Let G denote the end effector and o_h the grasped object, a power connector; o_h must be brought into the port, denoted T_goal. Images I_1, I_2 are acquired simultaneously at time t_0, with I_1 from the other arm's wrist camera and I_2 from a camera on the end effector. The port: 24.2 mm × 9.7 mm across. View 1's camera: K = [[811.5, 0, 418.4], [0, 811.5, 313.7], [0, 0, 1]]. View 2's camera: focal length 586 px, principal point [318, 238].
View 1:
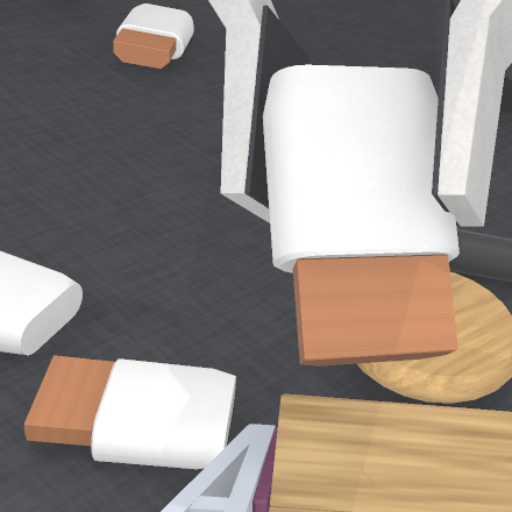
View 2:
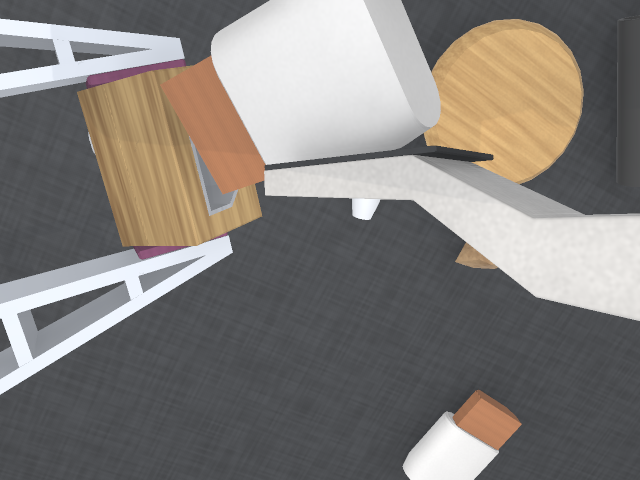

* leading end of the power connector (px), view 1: [377, 359]
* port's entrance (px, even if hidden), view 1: [400, 406]
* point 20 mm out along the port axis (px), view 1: [410, 284]
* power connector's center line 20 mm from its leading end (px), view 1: [365, 233]
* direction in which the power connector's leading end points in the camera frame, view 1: [0.10, 0.98, -0.16]
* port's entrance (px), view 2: [213, 150]
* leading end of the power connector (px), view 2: [205, 132]
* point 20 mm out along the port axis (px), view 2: [284, 140]
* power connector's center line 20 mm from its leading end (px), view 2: [279, 99]
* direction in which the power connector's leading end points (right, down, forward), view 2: [-0.76, 0.18, 0.62]
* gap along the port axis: 7 mm
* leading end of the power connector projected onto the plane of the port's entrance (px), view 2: [183, 136]
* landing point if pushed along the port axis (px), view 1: [373, 401]

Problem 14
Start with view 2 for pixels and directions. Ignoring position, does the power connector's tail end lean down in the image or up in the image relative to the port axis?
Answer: up

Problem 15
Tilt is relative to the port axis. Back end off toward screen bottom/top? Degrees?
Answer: Toward screen top, 10°

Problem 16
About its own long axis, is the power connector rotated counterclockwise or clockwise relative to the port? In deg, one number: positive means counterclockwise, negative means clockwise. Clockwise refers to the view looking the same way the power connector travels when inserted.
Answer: 12

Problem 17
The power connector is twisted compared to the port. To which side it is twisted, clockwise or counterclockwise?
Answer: Counterclockwise

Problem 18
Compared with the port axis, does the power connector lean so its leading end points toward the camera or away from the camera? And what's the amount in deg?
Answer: 0°

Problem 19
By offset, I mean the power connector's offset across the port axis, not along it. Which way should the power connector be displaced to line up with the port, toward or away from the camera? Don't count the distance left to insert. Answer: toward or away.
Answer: away

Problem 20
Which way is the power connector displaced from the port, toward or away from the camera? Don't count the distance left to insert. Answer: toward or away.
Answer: toward
